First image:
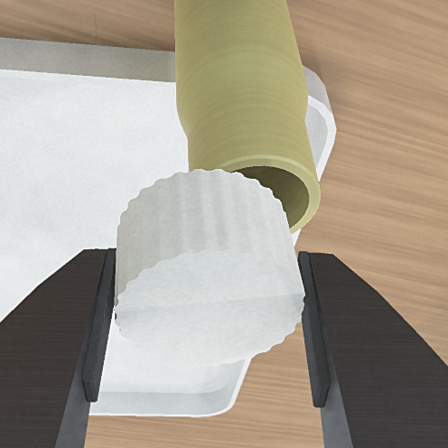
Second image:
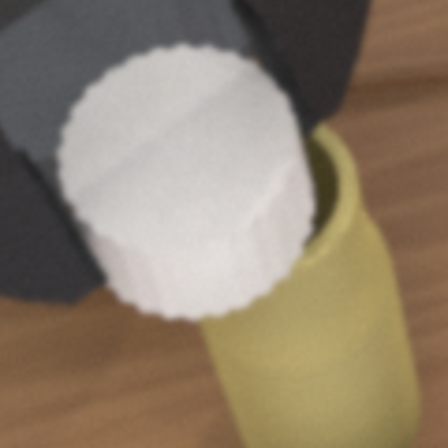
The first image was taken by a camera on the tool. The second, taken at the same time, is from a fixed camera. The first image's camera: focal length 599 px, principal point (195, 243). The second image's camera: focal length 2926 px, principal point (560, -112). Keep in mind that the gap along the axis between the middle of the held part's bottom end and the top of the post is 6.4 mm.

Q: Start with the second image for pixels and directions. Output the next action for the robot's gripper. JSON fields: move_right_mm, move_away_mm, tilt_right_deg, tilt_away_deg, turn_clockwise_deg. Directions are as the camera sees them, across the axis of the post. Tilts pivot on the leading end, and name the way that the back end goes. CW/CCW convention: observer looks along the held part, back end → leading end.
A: {"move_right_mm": 9.4, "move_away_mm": 3.6, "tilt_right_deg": 0, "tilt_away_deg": -4, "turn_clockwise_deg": 0}
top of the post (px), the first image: (255, 205)
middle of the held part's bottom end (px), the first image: (202, 234)
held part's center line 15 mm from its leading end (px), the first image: (209, 300)
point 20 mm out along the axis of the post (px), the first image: (266, 294)
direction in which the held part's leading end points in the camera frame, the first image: [-0.06, -0.72, 0.69]
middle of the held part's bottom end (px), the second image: (199, 215)
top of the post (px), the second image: (266, 190)
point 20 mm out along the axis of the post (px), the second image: (247, 124)
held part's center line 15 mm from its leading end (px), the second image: (180, 157)
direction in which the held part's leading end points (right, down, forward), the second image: [0.06, 0.58, 0.81]
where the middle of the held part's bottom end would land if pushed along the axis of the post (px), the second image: (206, 235)
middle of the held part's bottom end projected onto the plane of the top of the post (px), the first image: (201, 208)
